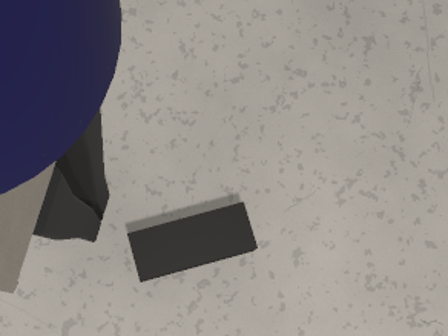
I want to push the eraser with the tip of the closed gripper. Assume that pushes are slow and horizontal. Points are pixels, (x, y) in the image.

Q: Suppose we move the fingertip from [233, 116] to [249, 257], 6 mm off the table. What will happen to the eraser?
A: It slides, and turns clockwise by about 55° (seen from above).
